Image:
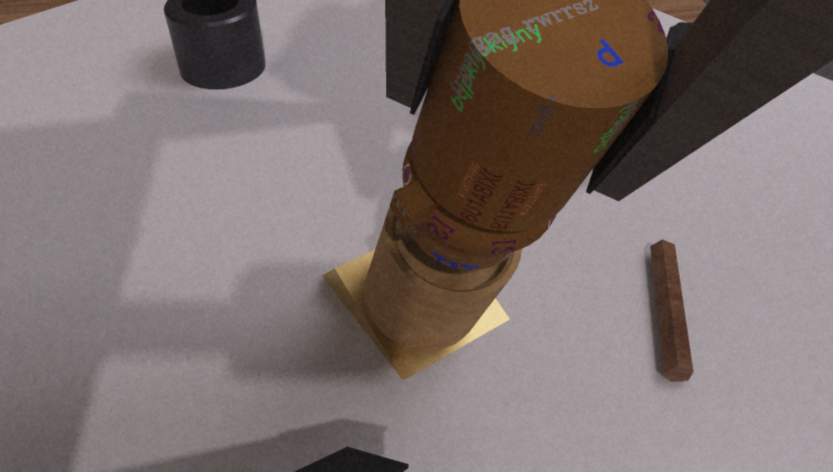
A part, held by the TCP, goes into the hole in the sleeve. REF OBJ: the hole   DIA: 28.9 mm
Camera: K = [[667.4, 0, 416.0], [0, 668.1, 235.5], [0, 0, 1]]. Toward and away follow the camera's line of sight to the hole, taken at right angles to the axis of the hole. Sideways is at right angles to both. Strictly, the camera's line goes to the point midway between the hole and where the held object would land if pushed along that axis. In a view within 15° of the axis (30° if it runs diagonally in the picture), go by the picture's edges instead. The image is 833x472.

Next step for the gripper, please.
It's lined up and straight, so push it straight in.
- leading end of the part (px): (462, 217)
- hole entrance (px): (454, 233)
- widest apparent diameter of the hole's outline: 119 px
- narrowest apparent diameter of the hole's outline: 99 px
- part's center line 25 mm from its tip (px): (495, 155)
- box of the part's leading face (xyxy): [406, 169, 517, 269]
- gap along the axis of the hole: 7.3 mm
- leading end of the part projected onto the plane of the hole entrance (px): (454, 232)
